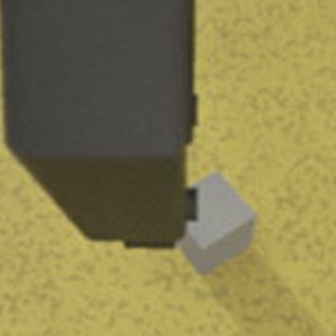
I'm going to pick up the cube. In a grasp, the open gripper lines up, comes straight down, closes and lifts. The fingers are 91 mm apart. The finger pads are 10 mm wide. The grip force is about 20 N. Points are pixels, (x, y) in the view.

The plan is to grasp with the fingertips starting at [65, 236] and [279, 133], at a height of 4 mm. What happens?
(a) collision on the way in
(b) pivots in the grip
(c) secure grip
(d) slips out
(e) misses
e
